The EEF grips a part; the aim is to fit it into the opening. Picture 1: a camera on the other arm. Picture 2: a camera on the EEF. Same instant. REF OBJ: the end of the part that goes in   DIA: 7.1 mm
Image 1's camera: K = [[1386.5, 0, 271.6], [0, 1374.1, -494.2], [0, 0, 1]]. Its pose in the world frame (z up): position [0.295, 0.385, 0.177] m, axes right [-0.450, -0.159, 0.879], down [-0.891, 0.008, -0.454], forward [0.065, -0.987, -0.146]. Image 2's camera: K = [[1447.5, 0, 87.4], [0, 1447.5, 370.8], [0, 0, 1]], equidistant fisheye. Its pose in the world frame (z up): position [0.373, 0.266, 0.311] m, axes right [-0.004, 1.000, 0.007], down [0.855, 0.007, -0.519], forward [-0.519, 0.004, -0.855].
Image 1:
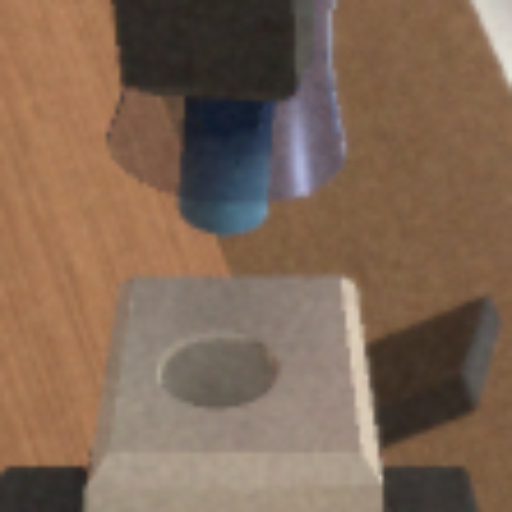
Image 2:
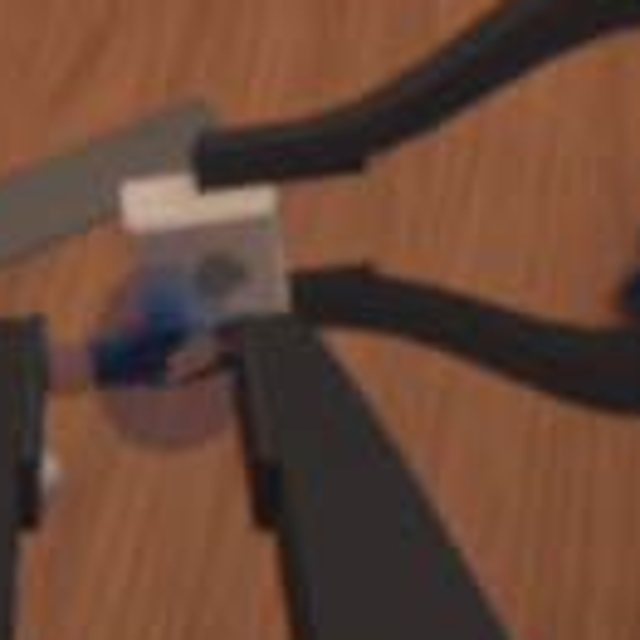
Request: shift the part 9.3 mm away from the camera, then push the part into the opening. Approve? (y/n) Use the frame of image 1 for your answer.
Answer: No. That move goes the wrong way. Swing the part's back end 3.3° left, pivoting on its leading end. Move the part 9.3 mm toward the camera. Then guide it straight in.
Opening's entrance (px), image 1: [218, 368]
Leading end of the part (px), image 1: [221, 211]
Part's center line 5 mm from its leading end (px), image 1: [226, 149]
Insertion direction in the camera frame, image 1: [-0.01, 1.00, 0.01]
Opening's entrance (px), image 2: [220, 277]
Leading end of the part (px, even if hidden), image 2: [161, 307]
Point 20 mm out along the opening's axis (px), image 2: [231, 343]
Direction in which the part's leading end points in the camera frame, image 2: [0.00, -0.46, 0.89]
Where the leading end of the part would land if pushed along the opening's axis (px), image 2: [159, 286]
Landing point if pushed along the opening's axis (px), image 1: [220, 294]
